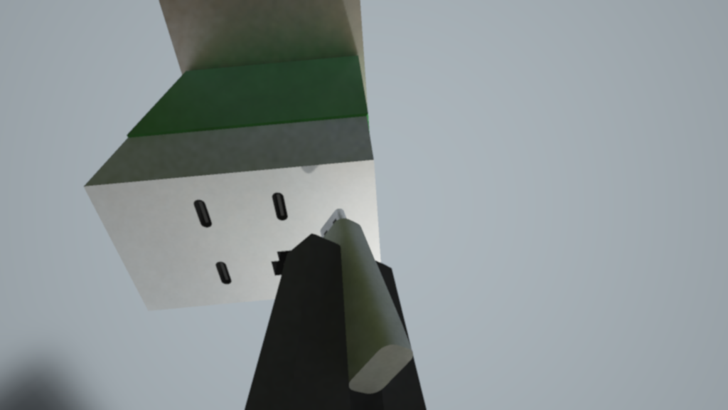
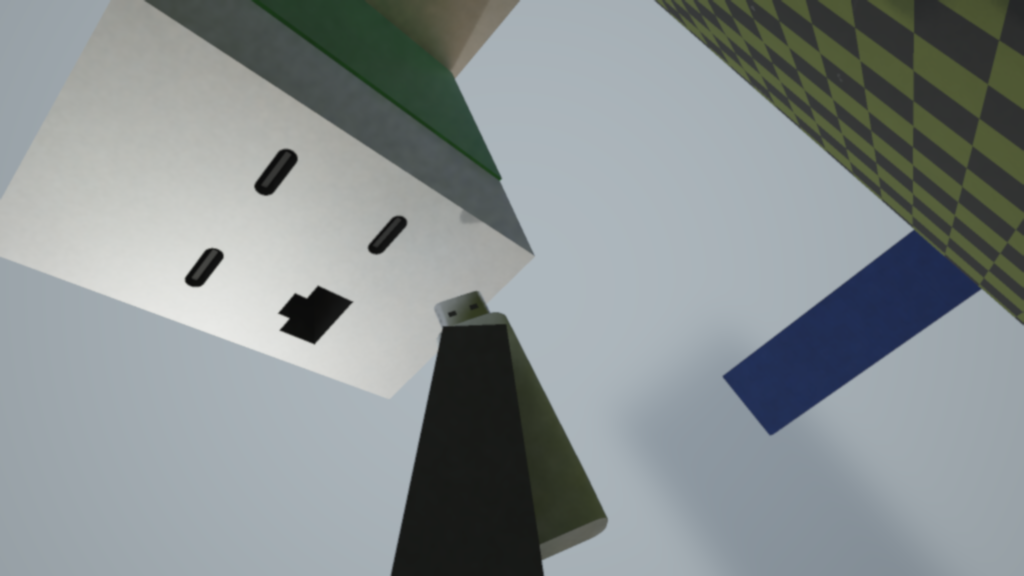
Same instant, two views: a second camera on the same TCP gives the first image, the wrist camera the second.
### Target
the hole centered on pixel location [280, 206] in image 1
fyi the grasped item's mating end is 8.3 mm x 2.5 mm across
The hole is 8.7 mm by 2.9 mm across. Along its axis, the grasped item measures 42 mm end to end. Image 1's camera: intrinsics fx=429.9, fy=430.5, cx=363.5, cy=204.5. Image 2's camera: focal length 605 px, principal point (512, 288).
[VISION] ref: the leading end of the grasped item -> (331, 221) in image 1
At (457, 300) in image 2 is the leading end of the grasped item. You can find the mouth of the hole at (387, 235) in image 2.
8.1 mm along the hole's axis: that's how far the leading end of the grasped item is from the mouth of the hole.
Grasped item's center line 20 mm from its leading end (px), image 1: (350, 277)
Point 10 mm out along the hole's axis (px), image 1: (275, 231)
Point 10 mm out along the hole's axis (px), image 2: (394, 273)
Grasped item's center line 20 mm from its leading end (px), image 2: (501, 398)
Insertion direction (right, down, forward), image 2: [-0.25, -0.64, 0.73]
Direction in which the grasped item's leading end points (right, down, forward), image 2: [-0.38, -0.70, 0.60]
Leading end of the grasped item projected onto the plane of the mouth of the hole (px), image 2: (448, 270)
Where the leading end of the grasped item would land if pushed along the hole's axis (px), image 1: (331, 202)

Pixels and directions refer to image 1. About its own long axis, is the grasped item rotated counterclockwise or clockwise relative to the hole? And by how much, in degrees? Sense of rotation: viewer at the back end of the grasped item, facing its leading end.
41° clockwise

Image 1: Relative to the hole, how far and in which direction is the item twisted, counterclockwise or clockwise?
It's twisted 41° clockwise.

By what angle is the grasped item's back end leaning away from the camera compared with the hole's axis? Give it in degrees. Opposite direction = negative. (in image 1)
-2

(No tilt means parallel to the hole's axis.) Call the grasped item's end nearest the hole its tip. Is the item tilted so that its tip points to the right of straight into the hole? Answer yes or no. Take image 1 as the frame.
no

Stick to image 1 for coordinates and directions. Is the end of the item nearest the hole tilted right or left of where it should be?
left

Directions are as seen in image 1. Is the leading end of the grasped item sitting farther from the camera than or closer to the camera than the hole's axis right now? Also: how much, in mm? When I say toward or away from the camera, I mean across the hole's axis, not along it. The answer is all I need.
3 mm closer

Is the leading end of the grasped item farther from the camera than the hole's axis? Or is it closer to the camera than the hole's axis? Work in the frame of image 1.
Closer

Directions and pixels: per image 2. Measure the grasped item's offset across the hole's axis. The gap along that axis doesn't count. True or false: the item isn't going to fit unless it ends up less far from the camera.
True

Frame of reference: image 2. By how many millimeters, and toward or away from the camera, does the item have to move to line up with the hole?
10 mm toward the camera.
